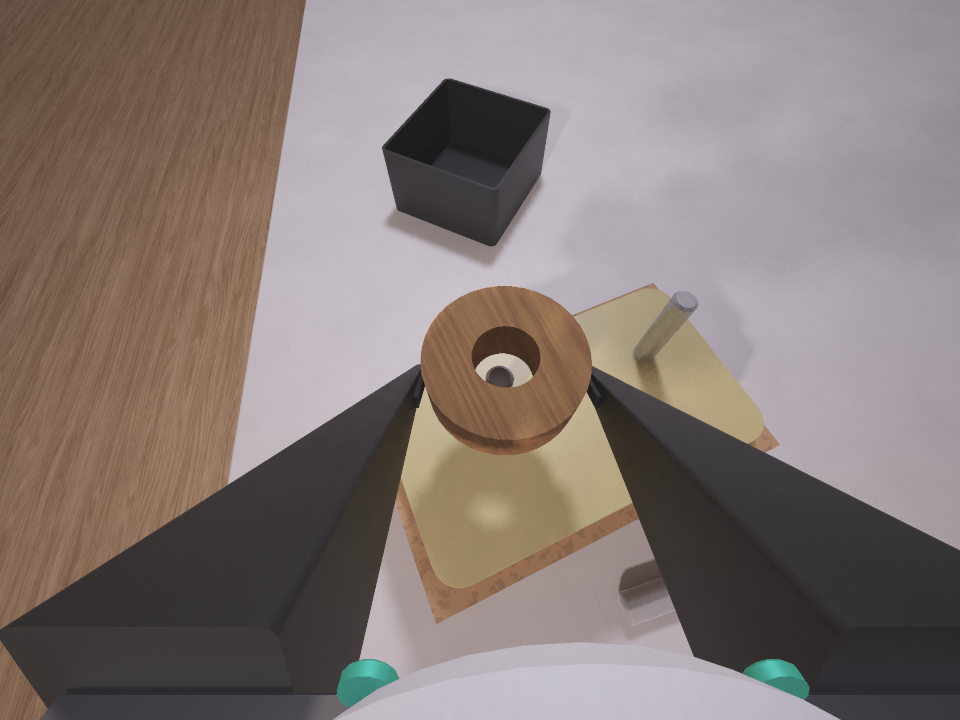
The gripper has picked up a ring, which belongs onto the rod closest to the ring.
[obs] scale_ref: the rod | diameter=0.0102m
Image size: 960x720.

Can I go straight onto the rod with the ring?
Yes. It's lined up and straight, so slide it straight on.
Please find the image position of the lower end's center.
(503, 380)
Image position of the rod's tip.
(499, 377)
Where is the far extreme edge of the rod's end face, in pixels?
(500, 367)
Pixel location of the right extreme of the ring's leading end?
(578, 389)
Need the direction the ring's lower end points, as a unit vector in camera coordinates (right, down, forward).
[0.00, 0.44, 0.90]
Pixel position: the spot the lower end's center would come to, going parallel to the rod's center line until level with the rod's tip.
(502, 381)
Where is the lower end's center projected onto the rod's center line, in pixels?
(499, 375)
